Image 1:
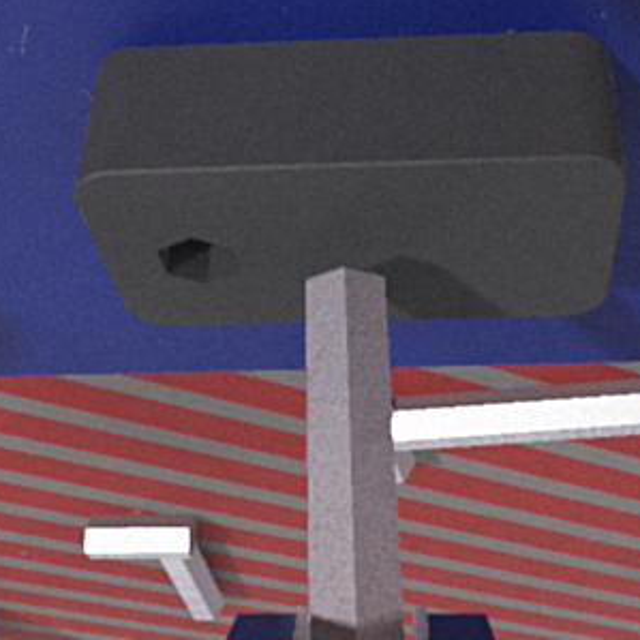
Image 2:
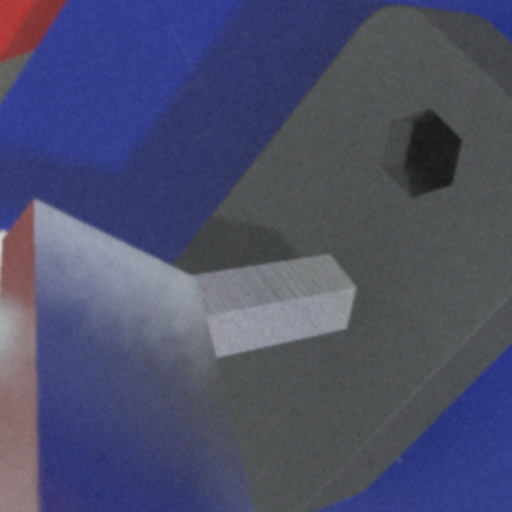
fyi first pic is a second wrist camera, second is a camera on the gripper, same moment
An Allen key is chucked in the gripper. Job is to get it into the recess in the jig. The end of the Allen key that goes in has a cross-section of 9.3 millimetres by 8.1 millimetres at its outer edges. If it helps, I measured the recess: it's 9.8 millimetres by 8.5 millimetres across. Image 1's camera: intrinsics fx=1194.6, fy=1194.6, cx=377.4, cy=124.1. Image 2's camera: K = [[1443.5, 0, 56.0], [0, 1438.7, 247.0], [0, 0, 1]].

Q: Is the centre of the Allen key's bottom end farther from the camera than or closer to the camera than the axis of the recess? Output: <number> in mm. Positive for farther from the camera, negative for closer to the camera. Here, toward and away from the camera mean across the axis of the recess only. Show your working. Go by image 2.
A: Image 2: tip at [322, 294], recess at [420, 153]
Image 1: tip at [345, 284], recess at [199, 261]
Let g be the gap along the axis, d the offset away from image 2's camera, and s the offset downward in image 2
s ≈ 13.8 mm
In image 2 it looks 10.5 mm out along the axis: 0.45 g + 0.89 d - 0.09 s = 10.5
In image 1 it looks 0.9 mm out along the axis: 0.86 g + 0.22 d - 0.46 s = 0.9
Solving: g = 5.8 mm, d = 10.3 mm
Final answer: 10.3
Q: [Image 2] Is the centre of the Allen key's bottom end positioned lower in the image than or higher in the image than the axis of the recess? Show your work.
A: Tip at [322, 294], recess at [420, 153]
Gap along the axis ≈ 5.8 mm
Pushed straight in, it lands at [350, 289]
Its miss has a component of 127.4 px down in the image
Scale that way ≈ 9.22 px/mm
Offset = 127.4 / 9.22 = 13.8 mm
Final answer: Lower
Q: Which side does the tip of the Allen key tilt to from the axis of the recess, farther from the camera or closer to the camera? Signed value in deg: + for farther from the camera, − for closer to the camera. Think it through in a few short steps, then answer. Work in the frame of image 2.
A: Tip at [322, 294]
10 mm back along its center line: [268, 304]
If it were straight, that would be at [272, 303]
The difference has a component of 4.6 px farther from the camera
At about 8.31 px/mm, that's 4.6 / 8.31 = 0.6 mm
Its tail end leans asin(0.6 / 10) = 3° that way, so its tip points closer to the camera
Final answer: -3
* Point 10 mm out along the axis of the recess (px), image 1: [190, 343]
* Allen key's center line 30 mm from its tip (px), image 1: [355, 581]
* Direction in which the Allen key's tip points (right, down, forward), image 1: [-0.04, -0.80, 0.59]
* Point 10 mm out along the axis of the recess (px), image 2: [374, 155]
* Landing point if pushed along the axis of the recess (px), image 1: [346, 237]
